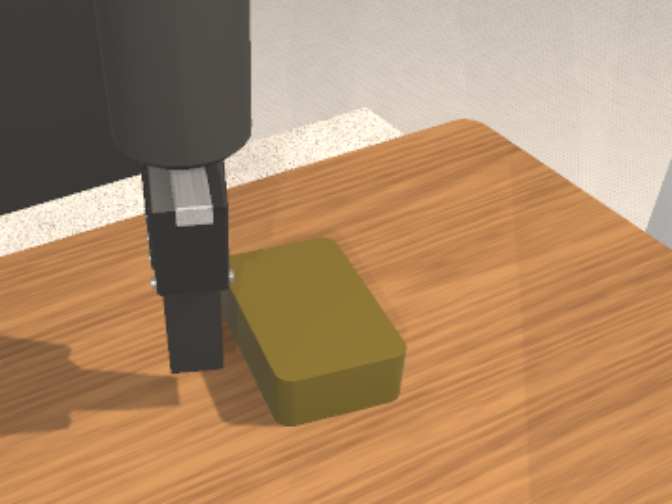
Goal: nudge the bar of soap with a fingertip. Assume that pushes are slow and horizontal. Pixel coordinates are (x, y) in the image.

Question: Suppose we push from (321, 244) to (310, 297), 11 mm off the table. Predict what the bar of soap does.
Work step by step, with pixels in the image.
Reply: In the image, it goes mostly down.
The center of mass is at (307, 326).
The push's line passes through the center of mass.
Pushing down, through the center of mass, slides it with almost no turn.
Answer: It slides along with almost no turn.
